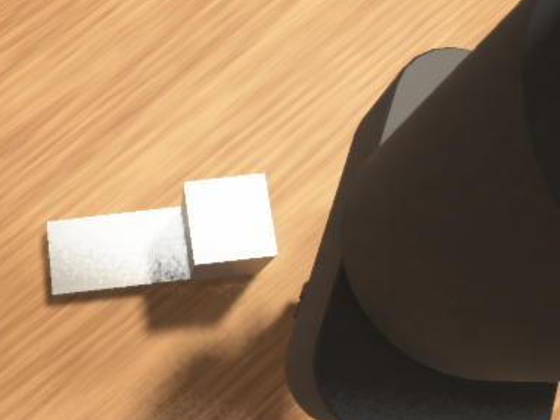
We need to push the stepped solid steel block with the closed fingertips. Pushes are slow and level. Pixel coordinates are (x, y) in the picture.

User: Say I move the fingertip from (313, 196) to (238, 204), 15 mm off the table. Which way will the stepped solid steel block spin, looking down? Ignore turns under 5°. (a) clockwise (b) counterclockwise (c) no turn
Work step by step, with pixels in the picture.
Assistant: In the picture, it goes mostly left.
The center of mass is at (193, 237).
The push's line passes above the center of mass.
Pushing left, above the center of mass, turns it counterclockwise.
Answer: b
